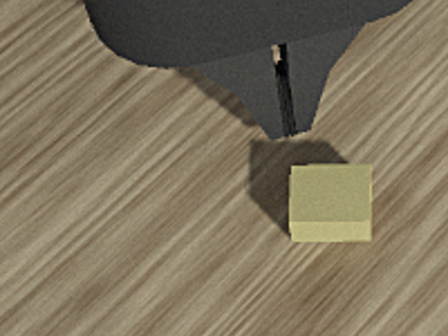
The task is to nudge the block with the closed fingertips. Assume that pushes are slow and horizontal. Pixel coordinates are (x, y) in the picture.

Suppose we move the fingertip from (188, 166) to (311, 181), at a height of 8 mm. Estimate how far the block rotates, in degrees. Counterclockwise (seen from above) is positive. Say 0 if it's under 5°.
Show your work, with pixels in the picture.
In the picture, it goes mostly right.
The center of mass is at (331, 203).
The push's line passes above the center of mass.
Pushing right, above the center of mass, turns it clockwise.
Answer: -27
